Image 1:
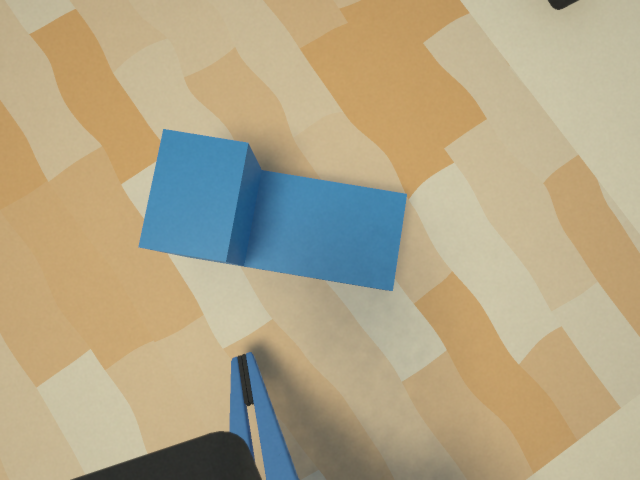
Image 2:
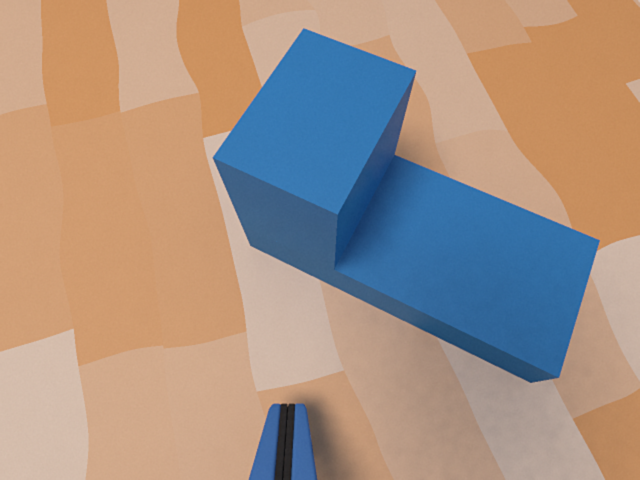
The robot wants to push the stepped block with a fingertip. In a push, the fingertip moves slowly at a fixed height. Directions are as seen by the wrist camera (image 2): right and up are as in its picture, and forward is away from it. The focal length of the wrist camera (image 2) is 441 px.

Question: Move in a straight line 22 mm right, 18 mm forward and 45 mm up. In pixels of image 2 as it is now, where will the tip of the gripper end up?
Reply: [361, 243]

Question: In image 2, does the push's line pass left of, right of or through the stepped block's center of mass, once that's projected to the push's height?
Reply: Through it

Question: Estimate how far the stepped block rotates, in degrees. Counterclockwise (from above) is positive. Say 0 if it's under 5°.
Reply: 0
